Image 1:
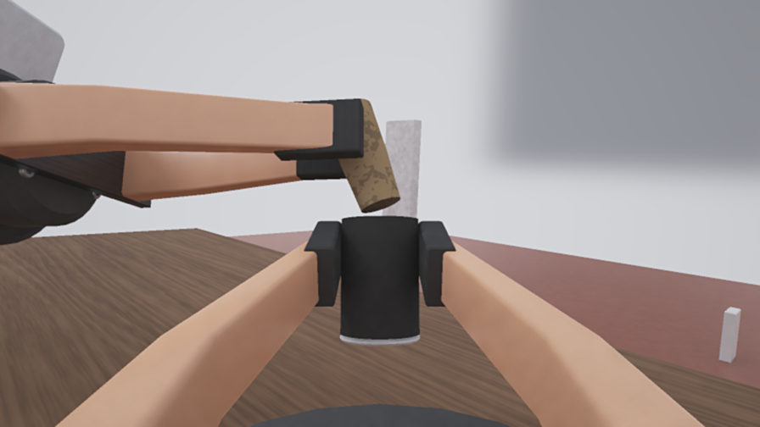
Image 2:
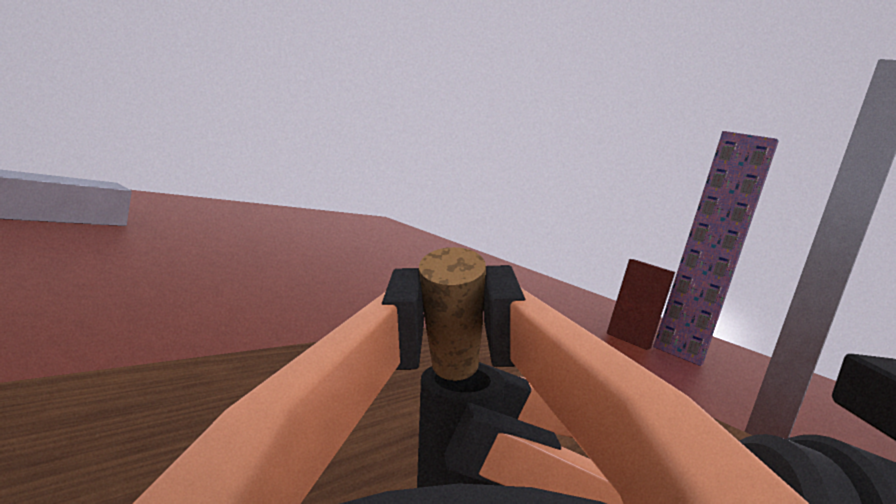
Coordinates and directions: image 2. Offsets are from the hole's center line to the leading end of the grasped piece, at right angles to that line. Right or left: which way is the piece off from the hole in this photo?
It's off to the left.

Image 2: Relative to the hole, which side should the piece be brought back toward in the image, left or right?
Right

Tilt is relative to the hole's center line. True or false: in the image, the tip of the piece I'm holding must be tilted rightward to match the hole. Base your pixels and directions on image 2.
False

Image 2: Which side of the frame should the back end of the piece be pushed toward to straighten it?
Right

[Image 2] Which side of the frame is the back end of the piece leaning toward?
Left

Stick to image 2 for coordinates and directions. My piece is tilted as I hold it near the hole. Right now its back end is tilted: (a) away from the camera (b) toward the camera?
b
